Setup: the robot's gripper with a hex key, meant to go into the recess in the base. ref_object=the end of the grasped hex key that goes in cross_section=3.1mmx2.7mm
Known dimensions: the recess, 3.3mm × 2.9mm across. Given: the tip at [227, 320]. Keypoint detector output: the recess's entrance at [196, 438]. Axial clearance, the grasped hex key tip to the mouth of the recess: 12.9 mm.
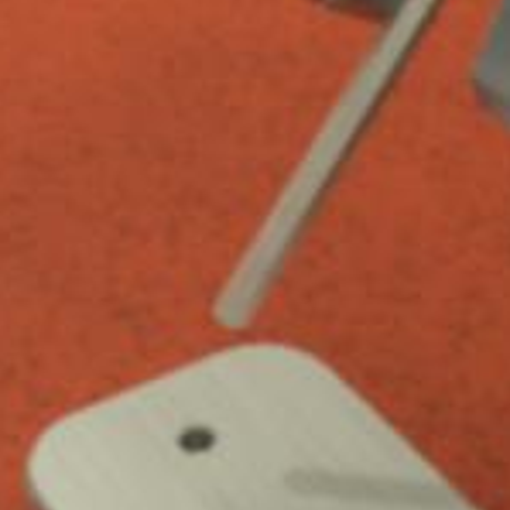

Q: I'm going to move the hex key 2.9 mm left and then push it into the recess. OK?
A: No. Tilt the hex key's rear end 31° left and 14° closer to the camera, pivoting on its tip. Twist it 24° counterclockwise, as seen from its rear end. Then make that move, and guide it straight in.
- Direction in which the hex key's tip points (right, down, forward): [-0.46, 0.81, 0.36]
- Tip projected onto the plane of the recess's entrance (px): [229, 433]
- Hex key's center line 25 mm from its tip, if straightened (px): [221, 47]
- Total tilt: 34°
